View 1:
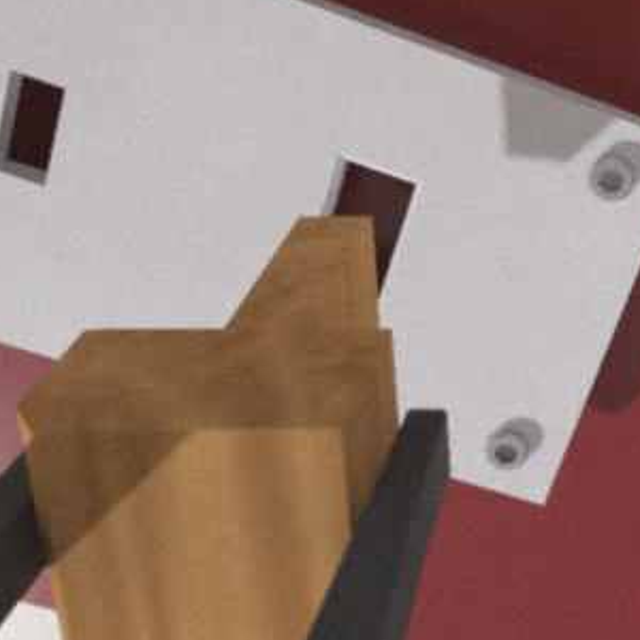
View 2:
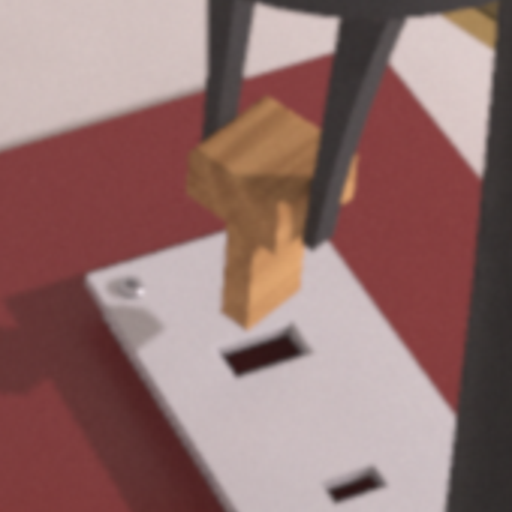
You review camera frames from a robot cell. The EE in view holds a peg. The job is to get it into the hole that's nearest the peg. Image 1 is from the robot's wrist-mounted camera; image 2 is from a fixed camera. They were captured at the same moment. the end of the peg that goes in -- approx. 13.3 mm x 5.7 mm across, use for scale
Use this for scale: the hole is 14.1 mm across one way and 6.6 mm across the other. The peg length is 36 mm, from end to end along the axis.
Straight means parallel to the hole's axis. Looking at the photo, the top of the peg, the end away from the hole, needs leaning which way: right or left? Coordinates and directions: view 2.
right

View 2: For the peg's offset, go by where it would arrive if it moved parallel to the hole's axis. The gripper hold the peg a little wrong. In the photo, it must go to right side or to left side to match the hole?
Right side

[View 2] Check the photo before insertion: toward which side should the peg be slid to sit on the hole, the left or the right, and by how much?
The right, 1.7 mm

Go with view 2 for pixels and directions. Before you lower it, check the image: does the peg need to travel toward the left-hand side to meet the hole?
No

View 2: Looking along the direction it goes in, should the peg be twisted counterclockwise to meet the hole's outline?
No.

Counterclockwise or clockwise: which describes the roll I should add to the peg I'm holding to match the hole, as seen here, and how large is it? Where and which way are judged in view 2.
Clockwise, 19°.

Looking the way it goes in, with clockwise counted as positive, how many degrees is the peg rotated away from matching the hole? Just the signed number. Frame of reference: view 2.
-19
